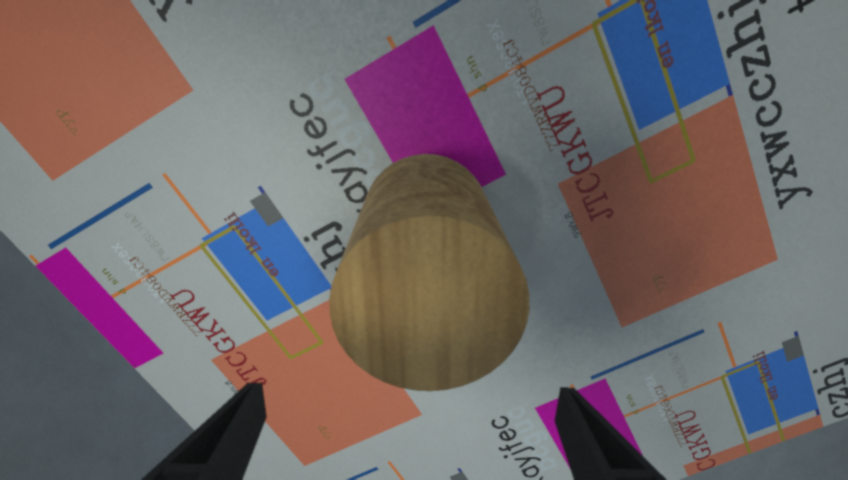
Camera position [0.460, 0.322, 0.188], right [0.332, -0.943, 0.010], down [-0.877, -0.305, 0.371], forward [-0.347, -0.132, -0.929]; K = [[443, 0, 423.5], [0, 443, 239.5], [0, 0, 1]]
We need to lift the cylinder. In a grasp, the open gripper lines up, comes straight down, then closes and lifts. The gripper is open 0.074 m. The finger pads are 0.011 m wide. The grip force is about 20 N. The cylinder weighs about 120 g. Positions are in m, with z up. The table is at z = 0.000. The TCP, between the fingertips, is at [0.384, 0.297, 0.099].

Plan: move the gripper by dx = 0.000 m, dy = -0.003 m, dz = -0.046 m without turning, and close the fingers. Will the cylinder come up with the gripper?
Yes.

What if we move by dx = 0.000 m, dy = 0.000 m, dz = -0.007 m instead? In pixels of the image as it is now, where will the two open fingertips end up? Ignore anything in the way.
[272, 382] and [549, 386]

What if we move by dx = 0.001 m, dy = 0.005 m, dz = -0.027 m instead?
[277, 330] and [518, 335]

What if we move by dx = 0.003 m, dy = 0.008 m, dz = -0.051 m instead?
[291, 287] and [500, 291]
